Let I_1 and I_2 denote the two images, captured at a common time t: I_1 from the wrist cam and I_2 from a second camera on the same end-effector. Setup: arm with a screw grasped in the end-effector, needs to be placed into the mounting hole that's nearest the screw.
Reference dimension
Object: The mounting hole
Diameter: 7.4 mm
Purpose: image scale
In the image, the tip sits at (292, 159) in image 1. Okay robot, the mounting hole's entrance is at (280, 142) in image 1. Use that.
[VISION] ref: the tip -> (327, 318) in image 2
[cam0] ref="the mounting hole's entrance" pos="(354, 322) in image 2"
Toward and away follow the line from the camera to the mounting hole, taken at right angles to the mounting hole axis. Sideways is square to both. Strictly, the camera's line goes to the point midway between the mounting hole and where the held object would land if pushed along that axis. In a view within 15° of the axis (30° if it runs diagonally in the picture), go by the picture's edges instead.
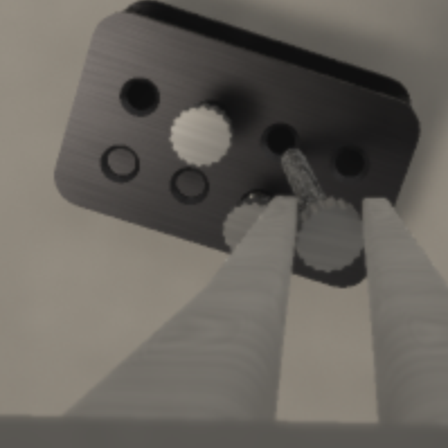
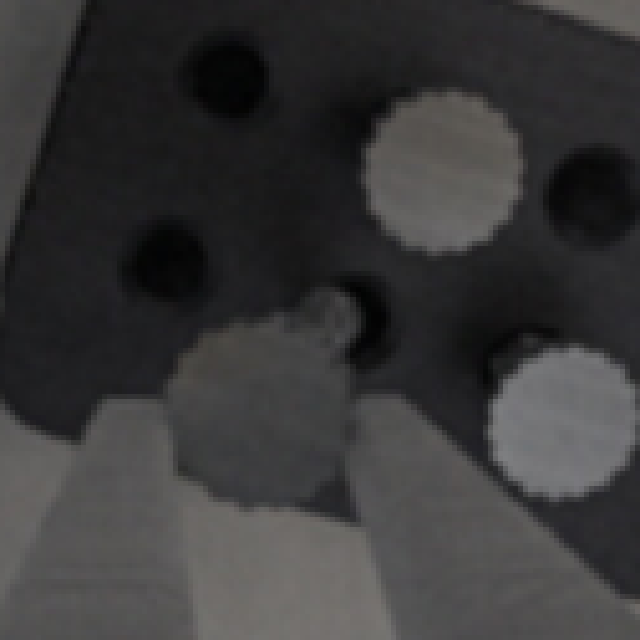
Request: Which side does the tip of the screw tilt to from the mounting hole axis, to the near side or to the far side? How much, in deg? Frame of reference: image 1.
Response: Near side, 2°

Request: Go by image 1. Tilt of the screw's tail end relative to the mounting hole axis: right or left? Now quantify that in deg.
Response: Right, 15°

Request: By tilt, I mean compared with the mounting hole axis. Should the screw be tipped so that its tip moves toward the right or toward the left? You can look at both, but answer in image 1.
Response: Its tip should move toward the right.

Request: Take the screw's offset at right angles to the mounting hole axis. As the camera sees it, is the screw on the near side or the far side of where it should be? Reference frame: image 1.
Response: the far side

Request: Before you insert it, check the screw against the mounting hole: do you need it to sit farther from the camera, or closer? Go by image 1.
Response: Closer

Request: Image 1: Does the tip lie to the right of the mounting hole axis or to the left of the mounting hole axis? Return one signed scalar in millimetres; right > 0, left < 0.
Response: 4

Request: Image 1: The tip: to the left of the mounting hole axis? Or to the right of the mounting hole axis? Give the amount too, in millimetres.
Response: Right, 4 mm
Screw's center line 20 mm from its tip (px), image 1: (309, 194)
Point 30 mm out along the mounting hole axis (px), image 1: (271, 182)
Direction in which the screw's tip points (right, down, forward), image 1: [-0.22, -0.26, 0.94]
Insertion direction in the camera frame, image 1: [0.02, -0.18, 0.98]
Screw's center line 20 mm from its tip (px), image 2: (297, 361)
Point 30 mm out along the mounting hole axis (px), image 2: (399, 420)
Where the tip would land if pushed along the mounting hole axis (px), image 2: (319, 299)
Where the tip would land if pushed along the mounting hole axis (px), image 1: (293, 151)

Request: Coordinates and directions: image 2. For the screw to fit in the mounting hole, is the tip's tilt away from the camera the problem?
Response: Yes

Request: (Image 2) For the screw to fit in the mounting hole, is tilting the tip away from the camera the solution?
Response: No

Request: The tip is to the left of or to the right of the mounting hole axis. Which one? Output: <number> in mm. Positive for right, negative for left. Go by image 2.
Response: -2

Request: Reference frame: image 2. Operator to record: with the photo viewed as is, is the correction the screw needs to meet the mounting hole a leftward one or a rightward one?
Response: Rightward
